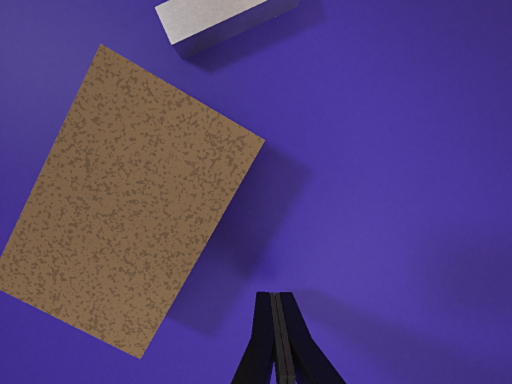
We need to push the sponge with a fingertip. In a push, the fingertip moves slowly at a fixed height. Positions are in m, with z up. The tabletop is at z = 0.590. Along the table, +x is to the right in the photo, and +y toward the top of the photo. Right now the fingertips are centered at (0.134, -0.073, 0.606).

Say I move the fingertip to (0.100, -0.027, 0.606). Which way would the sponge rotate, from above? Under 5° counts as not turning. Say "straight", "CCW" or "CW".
CCW
